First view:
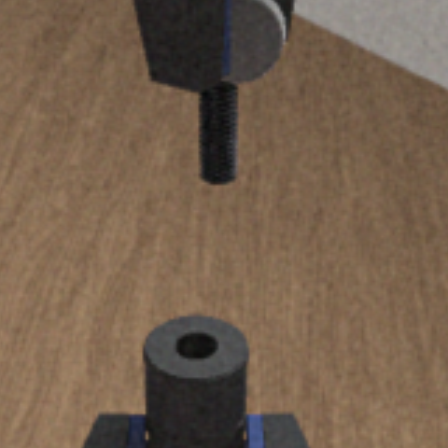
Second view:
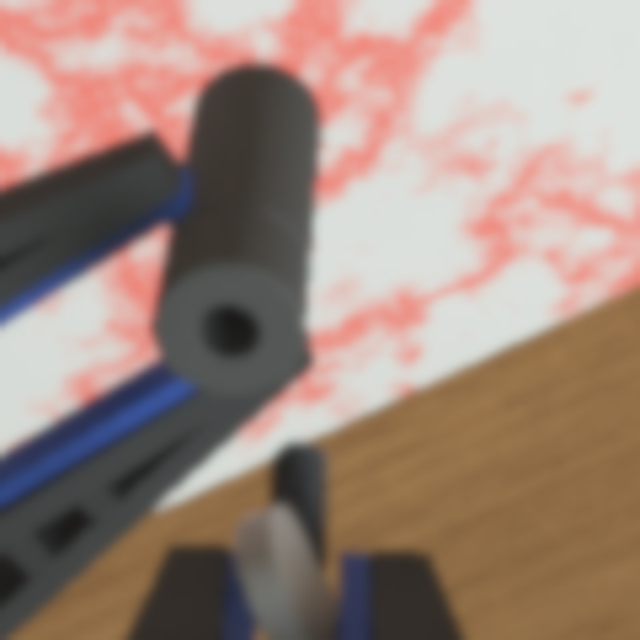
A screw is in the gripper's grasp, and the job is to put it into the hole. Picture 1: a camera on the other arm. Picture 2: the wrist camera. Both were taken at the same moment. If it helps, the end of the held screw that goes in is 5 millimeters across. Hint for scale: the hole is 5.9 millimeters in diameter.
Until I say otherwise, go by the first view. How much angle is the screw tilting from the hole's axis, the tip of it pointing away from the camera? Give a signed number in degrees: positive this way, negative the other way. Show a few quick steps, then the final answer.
Tip at [218, 177]
10 mm back along its center line: [218, 104]
If it were straight, that would be at [219, 106]
The difference has a component of 1.5 px farther from the camera
At about 3.68 px/mm, that's 1.5 / 3.68 = 0.4 mm
Its tail end leans asin(0.4 / 10) = 2° that way, so its tip points closer to the camera
Answer: -2

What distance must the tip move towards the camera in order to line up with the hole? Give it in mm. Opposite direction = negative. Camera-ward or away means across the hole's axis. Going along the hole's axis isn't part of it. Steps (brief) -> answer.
The first view: tip at [218, 177], hole at [196, 345]
The second view: tip at [299, 463], hole at [228, 332]
Let g be the gap along the axis, d the offset away from the first view's camera, and s the offset to the right in the first view
s ≈ 2.8 mm
In the first view it looks 21.8 mm out along the axis: 0.78 g + 0.63 d - 0.01 s = 21.8
In the second view it looks 9.9 mm out along the axis: 0.54 g - 0.54 d + 0.64 s = 9.9
Solving: g = 22.2 mm, d = 7.2 mm
Answer: 7.2

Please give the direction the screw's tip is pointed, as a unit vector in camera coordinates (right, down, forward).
[0.01, 0.81, 0.59]

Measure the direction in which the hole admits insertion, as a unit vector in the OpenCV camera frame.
[0.00, 0.78, 0.62]

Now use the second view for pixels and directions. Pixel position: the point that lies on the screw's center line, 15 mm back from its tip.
[296, 573]

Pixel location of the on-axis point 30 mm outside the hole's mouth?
[200, 533]

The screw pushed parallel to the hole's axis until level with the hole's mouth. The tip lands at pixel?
[310, 320]

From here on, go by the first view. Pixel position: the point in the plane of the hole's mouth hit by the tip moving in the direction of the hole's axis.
[216, 313]

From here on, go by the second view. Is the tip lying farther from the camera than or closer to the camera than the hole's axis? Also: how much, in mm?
2.3 mm closer

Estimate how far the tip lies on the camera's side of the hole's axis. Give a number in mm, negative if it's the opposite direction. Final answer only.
2.3
